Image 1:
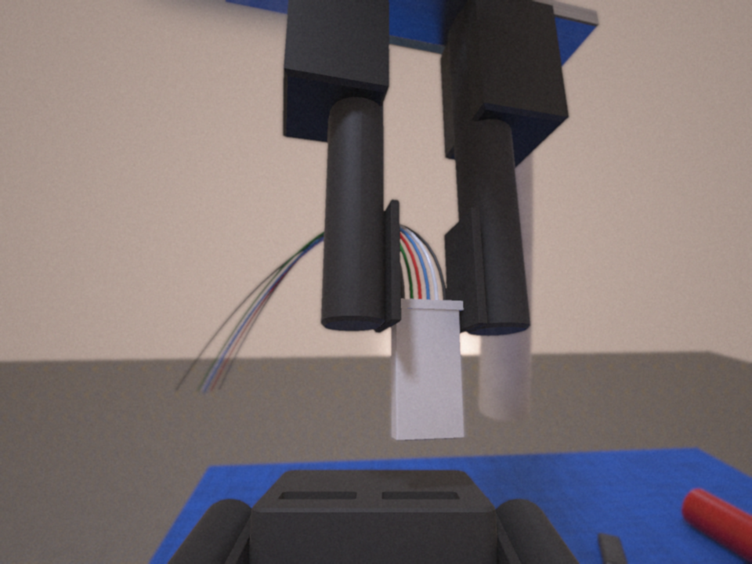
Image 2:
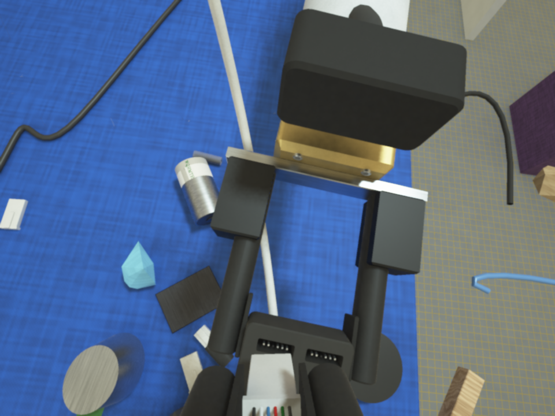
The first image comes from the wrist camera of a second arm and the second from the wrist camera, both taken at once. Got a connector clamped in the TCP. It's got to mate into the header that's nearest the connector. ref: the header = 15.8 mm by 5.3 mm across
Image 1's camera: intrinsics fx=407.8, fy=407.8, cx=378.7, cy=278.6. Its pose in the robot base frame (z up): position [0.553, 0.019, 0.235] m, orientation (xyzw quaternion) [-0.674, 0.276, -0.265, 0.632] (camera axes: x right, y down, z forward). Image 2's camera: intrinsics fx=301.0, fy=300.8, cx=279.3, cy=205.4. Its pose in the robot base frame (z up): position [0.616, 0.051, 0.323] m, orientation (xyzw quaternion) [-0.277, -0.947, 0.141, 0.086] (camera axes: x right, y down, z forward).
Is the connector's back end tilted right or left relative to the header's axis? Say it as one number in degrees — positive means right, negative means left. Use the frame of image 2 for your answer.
0
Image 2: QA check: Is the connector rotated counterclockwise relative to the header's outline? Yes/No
Yes
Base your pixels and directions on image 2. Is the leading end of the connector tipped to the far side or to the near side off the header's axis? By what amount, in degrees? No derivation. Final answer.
0°
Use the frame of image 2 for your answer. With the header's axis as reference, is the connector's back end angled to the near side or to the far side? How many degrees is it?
0°
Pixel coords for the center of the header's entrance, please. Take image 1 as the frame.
(420, 495)
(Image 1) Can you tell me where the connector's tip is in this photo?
(427, 438)
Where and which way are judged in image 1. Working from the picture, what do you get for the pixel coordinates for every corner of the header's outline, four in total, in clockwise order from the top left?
(381, 491), (456, 491), (460, 499), (381, 499)
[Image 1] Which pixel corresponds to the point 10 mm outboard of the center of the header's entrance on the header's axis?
(419, 443)
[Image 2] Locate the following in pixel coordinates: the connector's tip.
(271, 359)
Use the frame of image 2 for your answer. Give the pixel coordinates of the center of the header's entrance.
(275, 348)
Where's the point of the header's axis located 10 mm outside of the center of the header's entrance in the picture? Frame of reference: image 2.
(276, 359)
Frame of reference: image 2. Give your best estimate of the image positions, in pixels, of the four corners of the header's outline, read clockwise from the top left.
(258, 337), (295, 345), (292, 358), (255, 350)
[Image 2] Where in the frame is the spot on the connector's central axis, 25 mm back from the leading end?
(271, 398)
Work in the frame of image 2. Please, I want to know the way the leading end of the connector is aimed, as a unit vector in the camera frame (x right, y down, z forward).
[-0.03, 0.04, 1.00]
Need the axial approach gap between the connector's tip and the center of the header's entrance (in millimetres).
11.1 mm
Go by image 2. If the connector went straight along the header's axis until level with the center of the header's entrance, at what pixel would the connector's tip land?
(271, 347)
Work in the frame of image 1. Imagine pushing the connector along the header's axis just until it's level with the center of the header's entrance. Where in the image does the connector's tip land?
(429, 495)
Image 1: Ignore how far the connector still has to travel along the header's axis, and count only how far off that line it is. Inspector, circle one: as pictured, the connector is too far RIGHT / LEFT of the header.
Right
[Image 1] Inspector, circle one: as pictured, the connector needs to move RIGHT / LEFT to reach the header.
Left
